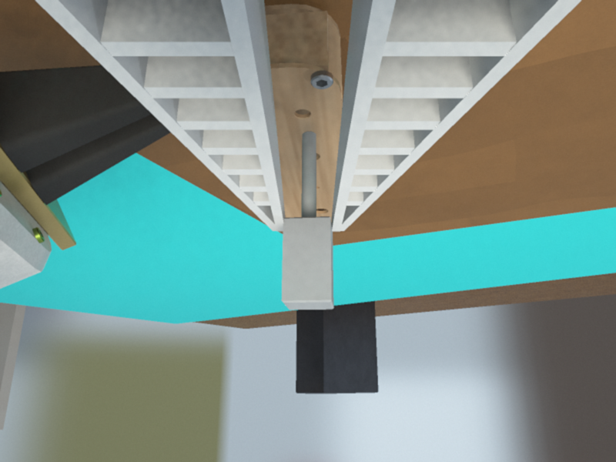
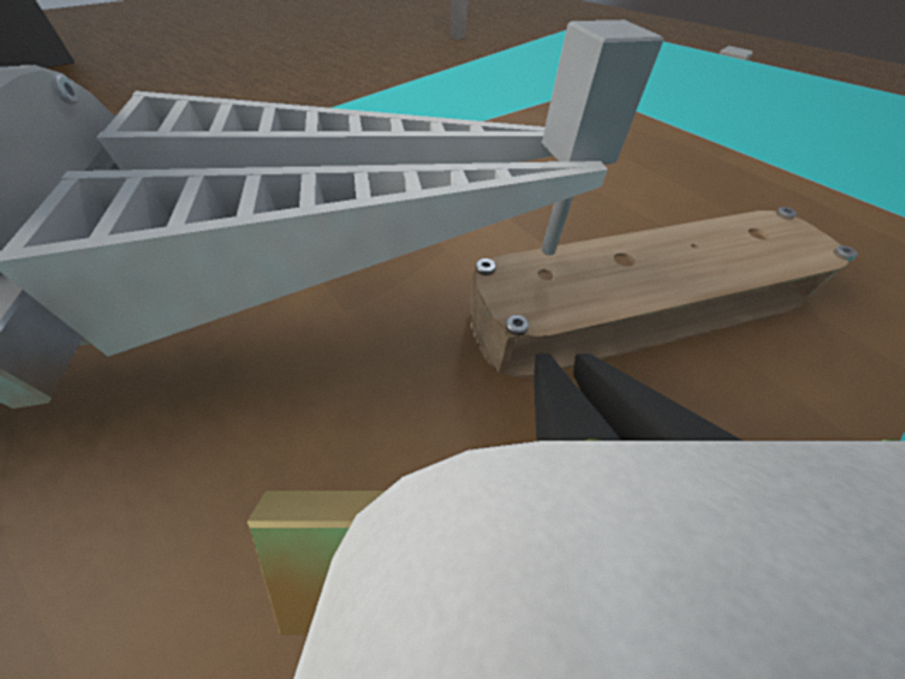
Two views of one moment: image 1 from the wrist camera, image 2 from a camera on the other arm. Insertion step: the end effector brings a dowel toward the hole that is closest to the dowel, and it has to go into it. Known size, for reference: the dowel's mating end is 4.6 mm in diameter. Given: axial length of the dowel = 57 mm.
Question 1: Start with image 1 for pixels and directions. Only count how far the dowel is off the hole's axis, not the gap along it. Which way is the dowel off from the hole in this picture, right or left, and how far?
Right, 2 mm
